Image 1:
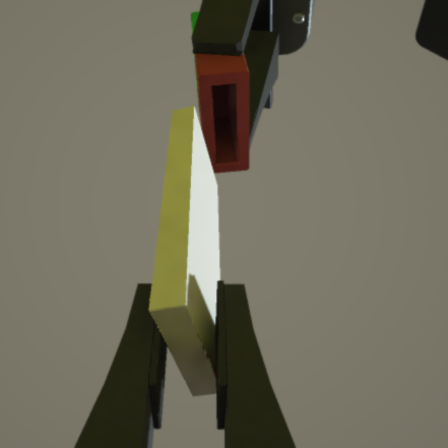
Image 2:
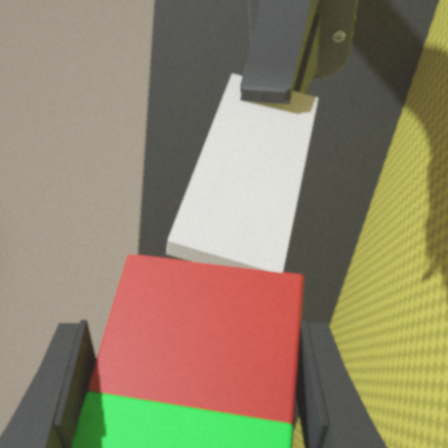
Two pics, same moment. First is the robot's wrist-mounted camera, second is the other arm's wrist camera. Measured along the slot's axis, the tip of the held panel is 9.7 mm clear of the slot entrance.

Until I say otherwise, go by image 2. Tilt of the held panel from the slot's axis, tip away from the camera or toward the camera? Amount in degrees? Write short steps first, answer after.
Tip at (222, 263)
50 mm back along its center line: (262, 126)
If it were straight, that would be at (248, 116)
The difference has a component of 7.3 px away from the camera
At about 2.58 px/mm, that's 7.3 / 2.58 = 2.8 mm
Its back end leans asin(2.8 / 50) = 3° that way, so its tip points toward the camera
Final answer: 3° toward
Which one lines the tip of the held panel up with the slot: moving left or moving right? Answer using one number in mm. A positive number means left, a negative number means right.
1.1
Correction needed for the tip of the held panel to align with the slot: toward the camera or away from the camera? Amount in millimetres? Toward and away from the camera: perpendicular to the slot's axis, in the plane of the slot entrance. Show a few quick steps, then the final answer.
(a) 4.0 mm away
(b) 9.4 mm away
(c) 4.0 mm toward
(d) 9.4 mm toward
Image 2: tip at (222, 263), slot at (214, 281)
Image 1: tip at (196, 150), slot at (225, 127)
Let g be the gap along the axis, d the offset away from image 2's camera, and s the offset to the right in image 2
s ≈ 1.1 mm
In image 2 it looks 4.3 mm out along the axis: 0.89 g - 0.46 d = 4.3
In image 1 it looks -9.4 mm across the axis (right is positive): -1.0 d - 0.01 s = -9.4
Solving: g = 9.7 mm, d = 9.4 mm
Final answer: d
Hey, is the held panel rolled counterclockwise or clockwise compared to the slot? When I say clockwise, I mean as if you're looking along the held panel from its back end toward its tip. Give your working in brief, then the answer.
Across its tip, its midline runs from (167, 247) to (278, 280)
Matched to the slot, that would run from (167, 253) to (280, 275)
So it's rolled about 10° counterclockwise
Final answer: Counterclockwise
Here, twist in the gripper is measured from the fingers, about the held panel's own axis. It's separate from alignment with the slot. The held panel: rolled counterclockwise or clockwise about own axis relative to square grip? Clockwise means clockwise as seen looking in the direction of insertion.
Counterclockwise
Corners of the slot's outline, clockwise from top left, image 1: (211, 86), (236, 84), (238, 162), (216, 164)
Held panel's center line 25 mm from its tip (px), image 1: (194, 206)
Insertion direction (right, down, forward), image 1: [-0.07, -0.69, 0.72]
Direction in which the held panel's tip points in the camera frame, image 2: [-0.26, 0.79, -0.56]
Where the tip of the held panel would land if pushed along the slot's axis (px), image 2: (216, 300)
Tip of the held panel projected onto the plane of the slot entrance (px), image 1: (194, 130)
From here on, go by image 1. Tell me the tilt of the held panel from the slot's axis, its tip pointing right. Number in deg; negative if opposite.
4
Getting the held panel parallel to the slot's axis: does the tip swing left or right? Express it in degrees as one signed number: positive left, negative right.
4
